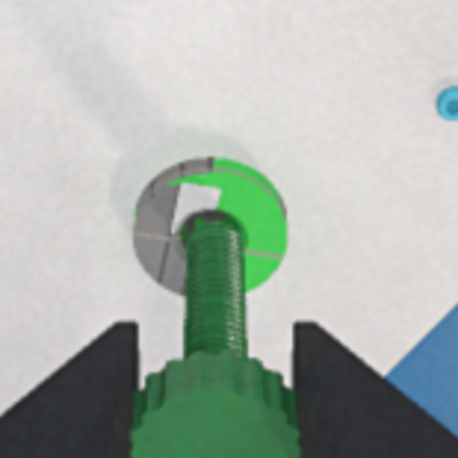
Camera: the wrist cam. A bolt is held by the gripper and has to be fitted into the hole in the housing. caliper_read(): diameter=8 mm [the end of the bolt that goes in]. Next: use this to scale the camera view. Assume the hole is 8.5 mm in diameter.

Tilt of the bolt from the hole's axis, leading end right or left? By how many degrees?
0.0°
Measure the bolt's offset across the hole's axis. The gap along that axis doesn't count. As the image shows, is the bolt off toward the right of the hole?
Yes
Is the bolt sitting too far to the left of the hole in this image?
No
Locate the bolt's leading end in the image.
(215, 243)
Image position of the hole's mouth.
(210, 239)
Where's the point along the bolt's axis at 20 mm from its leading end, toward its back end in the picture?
(215, 337)
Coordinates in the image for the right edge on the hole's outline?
(241, 239)
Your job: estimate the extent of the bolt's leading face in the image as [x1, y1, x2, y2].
[187, 220, 243, 265]
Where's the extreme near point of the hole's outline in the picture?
(210, 213)
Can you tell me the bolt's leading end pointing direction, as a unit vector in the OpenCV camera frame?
[0.00, -0.58, 0.81]
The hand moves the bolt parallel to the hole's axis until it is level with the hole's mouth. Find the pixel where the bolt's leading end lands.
(215, 242)
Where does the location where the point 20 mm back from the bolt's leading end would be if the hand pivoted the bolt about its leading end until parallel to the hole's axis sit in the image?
(215, 337)
